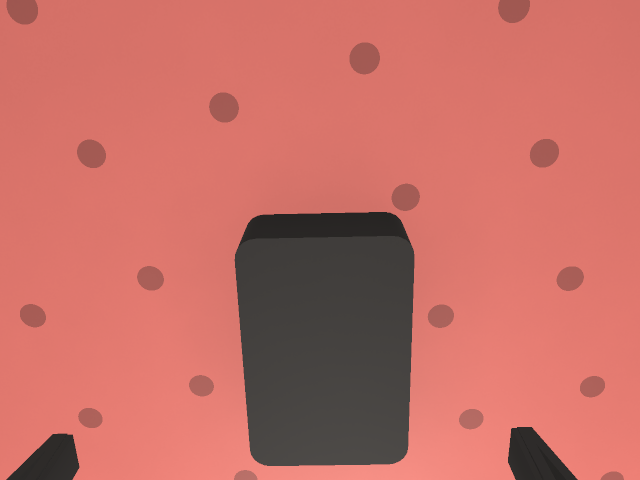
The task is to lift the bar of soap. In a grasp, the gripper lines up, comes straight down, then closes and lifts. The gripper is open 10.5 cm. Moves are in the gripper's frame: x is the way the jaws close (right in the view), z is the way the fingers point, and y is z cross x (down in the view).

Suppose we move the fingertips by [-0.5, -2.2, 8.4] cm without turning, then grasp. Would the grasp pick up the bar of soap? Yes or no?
Yes

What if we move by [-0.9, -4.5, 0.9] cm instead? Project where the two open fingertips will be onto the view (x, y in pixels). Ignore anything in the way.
[21, 267] and [475, 258]

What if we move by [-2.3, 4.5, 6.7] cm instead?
[109, 427] and [384, 423]
